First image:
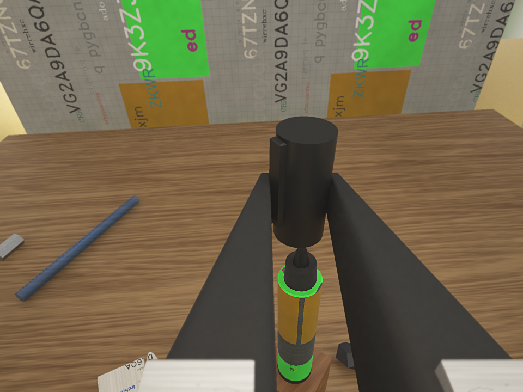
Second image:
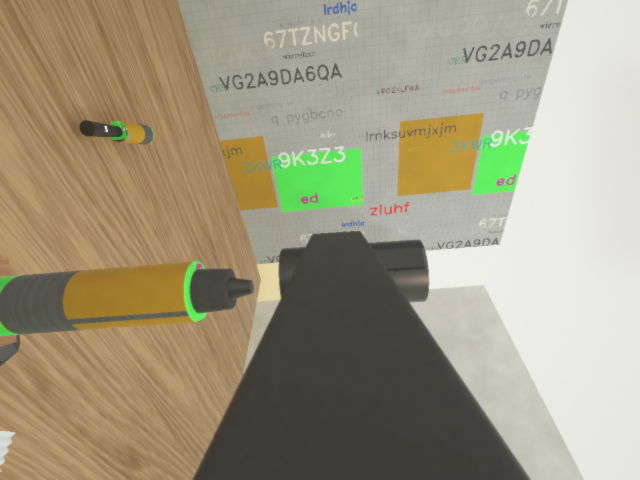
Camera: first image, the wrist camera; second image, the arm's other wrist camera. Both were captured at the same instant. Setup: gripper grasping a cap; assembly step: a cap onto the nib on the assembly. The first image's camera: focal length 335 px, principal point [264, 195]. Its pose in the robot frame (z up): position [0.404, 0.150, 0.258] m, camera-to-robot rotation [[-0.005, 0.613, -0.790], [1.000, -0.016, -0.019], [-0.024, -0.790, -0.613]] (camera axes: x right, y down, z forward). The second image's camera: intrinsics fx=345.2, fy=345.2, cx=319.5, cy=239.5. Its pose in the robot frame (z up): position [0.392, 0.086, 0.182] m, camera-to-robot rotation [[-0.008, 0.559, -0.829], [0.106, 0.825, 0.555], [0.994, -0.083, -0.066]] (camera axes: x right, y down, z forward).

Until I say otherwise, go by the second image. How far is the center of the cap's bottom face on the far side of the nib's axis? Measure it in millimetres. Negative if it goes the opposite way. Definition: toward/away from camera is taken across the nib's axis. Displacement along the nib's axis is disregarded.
-1
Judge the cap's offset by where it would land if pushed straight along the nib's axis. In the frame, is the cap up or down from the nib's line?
It's up from the line in the frame.
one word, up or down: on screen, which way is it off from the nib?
up
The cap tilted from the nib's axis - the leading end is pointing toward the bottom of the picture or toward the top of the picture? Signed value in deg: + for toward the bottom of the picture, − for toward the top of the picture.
-1
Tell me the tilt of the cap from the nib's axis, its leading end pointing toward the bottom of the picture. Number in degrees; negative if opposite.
-1
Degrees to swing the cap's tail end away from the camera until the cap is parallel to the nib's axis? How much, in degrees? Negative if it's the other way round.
-1
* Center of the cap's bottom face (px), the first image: [298, 230]
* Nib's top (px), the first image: [301, 250]
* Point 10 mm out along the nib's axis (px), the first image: [302, 233]
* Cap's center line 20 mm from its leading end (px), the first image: [301, 191]
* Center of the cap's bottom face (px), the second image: [283, 278]
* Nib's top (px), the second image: [252, 287]
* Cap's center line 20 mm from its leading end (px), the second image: [343, 275]
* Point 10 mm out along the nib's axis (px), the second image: [281, 284]
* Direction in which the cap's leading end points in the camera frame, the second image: [-1.00, 0.07, 0.05]
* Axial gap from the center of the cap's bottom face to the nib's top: 11 mm
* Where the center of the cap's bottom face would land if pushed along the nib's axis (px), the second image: [251, 281]
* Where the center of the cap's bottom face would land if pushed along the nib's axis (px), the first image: [297, 249]
